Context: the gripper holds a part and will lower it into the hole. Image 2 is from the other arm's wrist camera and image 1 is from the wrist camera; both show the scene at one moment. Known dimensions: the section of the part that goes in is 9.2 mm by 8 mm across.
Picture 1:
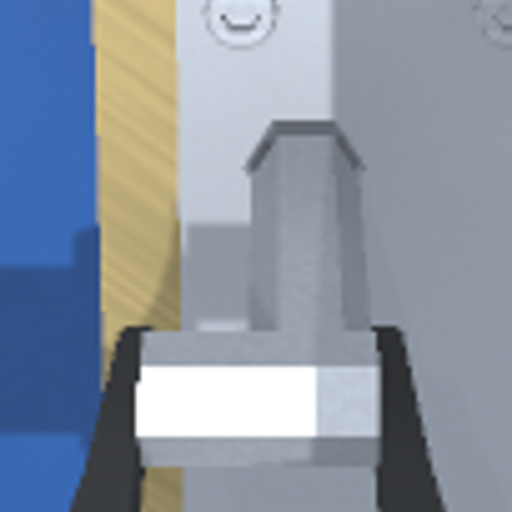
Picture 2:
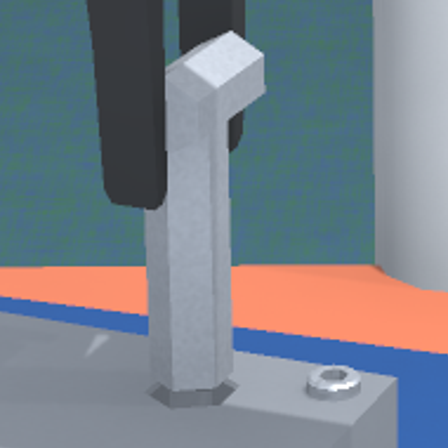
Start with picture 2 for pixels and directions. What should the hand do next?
It's lined up and straight, so slide it straight in.
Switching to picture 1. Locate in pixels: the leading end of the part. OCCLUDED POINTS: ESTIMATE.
[305, 175]
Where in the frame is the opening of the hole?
[304, 168]
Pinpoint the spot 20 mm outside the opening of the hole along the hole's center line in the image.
[307, 287]
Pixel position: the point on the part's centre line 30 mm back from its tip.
[310, 369]
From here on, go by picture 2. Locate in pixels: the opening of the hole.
[192, 389]
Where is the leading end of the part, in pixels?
[192, 378]
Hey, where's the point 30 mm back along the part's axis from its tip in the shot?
[184, 134]
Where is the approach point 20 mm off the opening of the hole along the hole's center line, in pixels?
[187, 228]
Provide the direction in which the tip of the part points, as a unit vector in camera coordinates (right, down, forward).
[-0.07, 0.93, 0.36]
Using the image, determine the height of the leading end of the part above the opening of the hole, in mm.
1 mm
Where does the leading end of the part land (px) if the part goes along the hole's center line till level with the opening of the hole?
[192, 389]
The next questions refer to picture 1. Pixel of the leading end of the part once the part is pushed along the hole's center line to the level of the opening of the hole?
[305, 167]
